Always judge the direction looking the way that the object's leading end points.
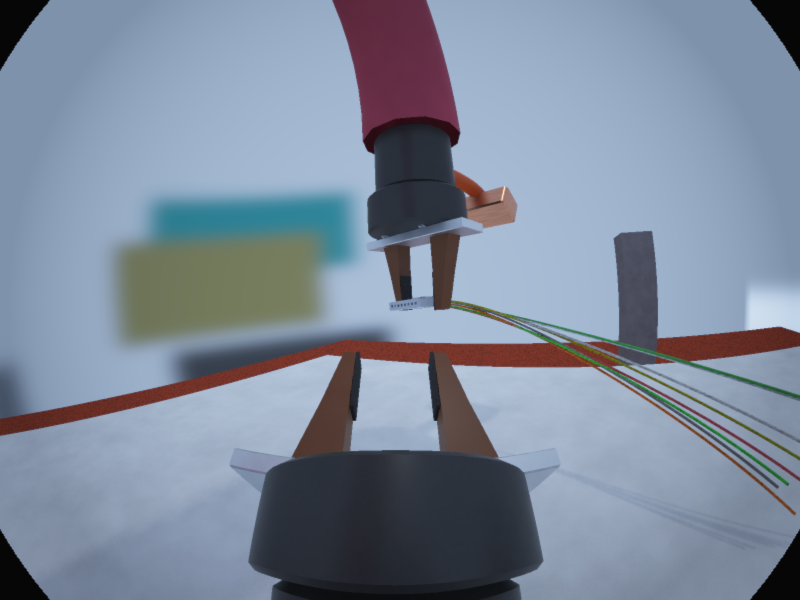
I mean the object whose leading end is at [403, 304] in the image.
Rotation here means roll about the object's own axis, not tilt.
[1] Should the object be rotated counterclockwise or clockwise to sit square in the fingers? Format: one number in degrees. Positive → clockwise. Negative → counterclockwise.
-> -4
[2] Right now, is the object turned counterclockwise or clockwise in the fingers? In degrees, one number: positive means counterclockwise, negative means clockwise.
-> -4
